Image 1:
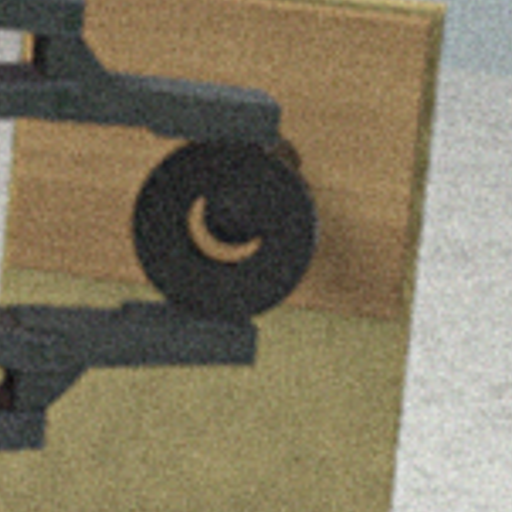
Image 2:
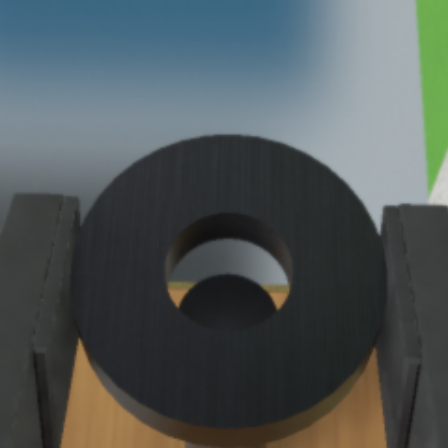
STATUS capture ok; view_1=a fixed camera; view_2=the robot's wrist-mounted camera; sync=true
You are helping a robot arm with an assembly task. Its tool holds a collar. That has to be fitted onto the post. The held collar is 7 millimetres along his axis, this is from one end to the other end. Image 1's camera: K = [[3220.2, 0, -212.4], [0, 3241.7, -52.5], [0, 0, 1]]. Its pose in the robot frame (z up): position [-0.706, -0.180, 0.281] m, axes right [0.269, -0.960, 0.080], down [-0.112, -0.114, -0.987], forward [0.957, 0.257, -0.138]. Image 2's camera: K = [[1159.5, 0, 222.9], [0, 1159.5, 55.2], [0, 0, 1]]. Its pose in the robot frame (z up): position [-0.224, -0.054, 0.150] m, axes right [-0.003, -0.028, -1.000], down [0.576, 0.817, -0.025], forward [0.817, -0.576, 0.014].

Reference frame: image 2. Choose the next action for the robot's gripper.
It's lined up and straight, so slide it straight on.
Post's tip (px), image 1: [233, 215]
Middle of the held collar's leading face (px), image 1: [227, 223]
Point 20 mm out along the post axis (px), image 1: [219, 235]
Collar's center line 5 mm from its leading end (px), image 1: [223, 228]
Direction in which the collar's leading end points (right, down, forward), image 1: [0.27, -0.11, 0.96]
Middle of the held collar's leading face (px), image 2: [228, 294]
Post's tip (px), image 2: [227, 322]
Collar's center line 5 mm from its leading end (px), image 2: [228, 276]
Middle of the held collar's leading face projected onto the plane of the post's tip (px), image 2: [227, 322]
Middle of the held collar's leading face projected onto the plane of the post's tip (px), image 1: [233, 215]
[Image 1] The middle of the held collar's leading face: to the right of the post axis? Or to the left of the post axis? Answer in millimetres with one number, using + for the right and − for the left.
0.0
